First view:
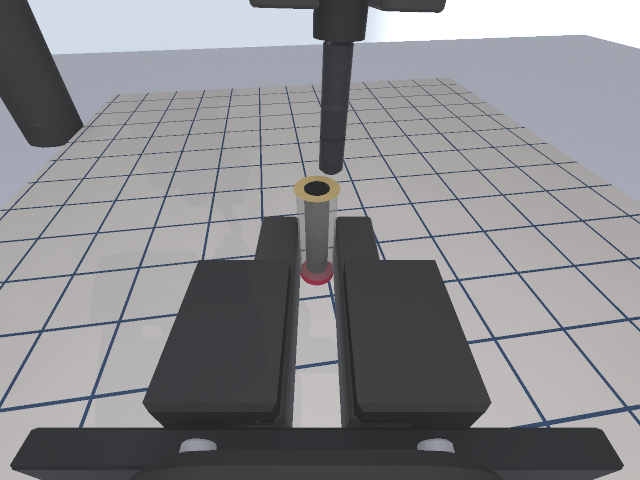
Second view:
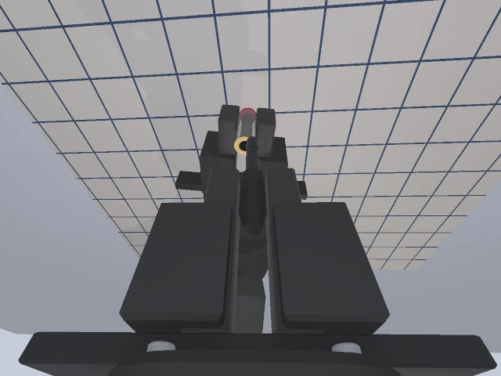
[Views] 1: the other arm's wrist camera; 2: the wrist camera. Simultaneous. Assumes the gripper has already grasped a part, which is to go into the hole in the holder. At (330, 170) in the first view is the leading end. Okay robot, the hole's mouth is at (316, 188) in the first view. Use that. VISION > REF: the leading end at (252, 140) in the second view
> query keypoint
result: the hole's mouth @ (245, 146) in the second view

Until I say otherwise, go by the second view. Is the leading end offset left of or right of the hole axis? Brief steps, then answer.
Leading end at (252, 140), hole at (245, 146)
Gap along the axis ≈ 2.1 mm
Pushed straight in, it lands at (252, 138)
Its miss has a component of 6.9 px right
Scale that way ≈ 1.86 px/mm
Offset = 6.9 / 1.86 = 3.7 mm
=> Right
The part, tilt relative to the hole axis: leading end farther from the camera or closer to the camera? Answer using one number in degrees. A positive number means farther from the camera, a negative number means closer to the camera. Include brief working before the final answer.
If it were straight, the part would be seen about 34° from end-on
It's seen about 32° from end-on
Its tail end leans 34 - 32 = 2° closer to the camera, so its leading end points farther from the camera
=> 2
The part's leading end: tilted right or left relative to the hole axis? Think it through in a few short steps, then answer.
Leading end at (252, 140)
50 mm back along its center line: (252, 213)
If it were straight, that would be at (248, 216)
The difference has a component of 3.8 px right
At about 2.67 px/mm, that's 3.8 / 2.67 = 1.4 mm
Its tail end leans asin(1.4 / 50) = 2° that way, so its leading end points left
=> Left
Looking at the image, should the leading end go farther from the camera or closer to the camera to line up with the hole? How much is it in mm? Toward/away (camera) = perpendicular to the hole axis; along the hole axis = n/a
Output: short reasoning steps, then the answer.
The second view: leading end at (252, 140), hole at (245, 146)
The first view: leading end at (330, 170), hole at (316, 188)
Let g be the gap along the axis, d the offset away from the second view's camera, and s the offset to the right in the second view
s ≈ 3.7 mm
In the second view it looks -3.1 mm out along the axis: 0.58 g + 0.81 d - 0.02 s = -3.1
In the first view it looks 4.6 mm out along the axis: 0.83 g - 0.56 d + 0.01 s = 4.6
Solving: g = 2.0 mm, d = -5.2 mm
=> Farther, 5.2 mm
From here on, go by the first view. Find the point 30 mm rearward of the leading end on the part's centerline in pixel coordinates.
(338, 37)
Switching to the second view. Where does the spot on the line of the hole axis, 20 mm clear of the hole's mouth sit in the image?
(243, 170)
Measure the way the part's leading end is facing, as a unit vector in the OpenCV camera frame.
[0.01, -0.68, 0.74]
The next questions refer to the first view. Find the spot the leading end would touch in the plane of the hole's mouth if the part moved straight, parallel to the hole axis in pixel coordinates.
(330, 177)
